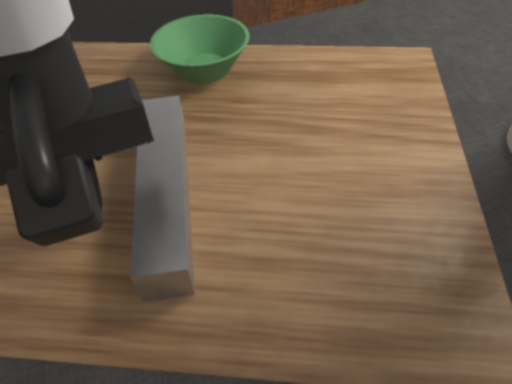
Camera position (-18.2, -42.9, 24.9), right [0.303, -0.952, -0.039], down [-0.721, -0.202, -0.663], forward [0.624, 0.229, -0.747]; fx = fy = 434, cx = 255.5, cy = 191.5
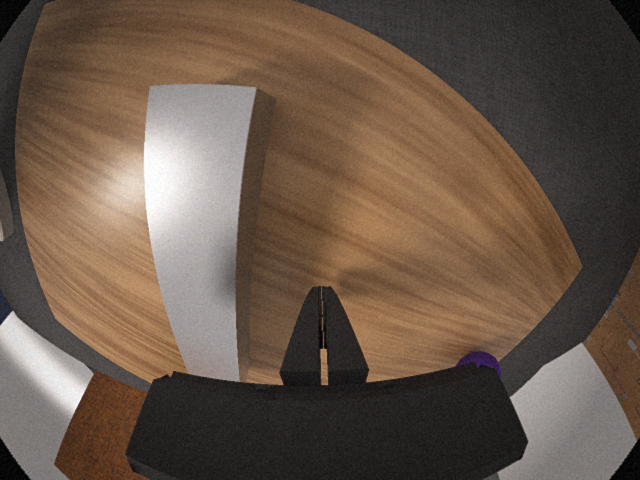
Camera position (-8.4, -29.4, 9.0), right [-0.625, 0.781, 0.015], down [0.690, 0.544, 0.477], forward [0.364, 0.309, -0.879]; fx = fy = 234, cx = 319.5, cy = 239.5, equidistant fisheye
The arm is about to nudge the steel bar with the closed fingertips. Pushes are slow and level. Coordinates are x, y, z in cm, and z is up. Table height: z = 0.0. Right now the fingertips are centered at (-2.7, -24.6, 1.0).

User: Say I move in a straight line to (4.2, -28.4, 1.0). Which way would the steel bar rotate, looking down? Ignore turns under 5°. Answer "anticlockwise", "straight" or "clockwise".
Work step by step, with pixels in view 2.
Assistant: The push goes from (321, 298) to (199, 330).
In view 2, it goes mostly left.
The center of mass is at (210, 297). Projected to the push's height, it's at (214, 289).
The push's line passes below the center of mass.
Pushing left, below the center of mass, turns it clockwise.
Answer: clockwise

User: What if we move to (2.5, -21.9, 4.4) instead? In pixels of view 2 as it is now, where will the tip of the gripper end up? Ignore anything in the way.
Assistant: (301, 412)
